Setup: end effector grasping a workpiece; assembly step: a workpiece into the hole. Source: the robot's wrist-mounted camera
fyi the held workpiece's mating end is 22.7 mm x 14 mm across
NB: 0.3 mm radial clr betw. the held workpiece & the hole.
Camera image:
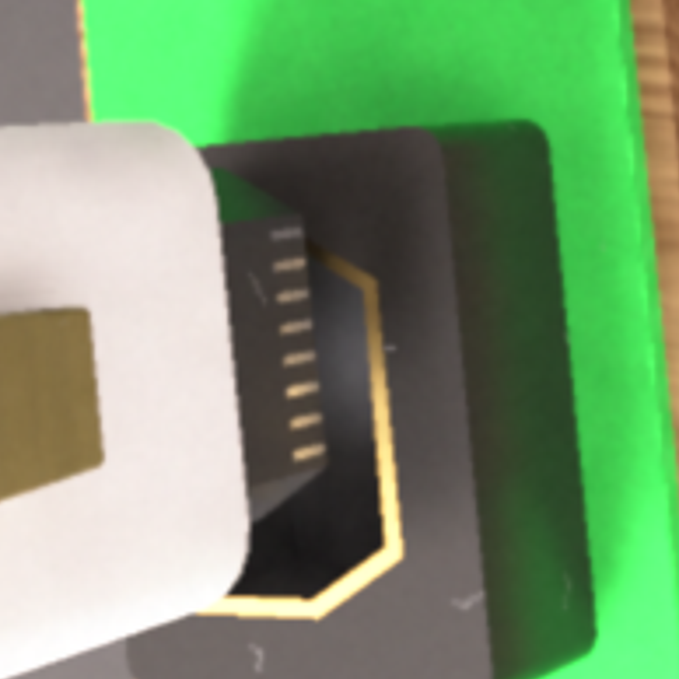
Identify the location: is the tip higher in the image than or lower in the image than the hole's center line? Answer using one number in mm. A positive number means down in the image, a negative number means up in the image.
-5.5
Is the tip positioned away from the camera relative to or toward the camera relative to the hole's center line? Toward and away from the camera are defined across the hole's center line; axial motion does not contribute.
away
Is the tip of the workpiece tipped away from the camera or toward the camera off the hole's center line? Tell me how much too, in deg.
0°
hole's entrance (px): [277, 419]
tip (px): [224, 343]
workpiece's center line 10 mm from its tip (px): [135, 360]
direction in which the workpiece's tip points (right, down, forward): [0.59, 0.01, 0.81]
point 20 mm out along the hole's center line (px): [95, 464]
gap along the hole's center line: 1.7 mm
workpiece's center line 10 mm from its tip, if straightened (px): [135, 360]
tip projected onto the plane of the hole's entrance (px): [238, 340]
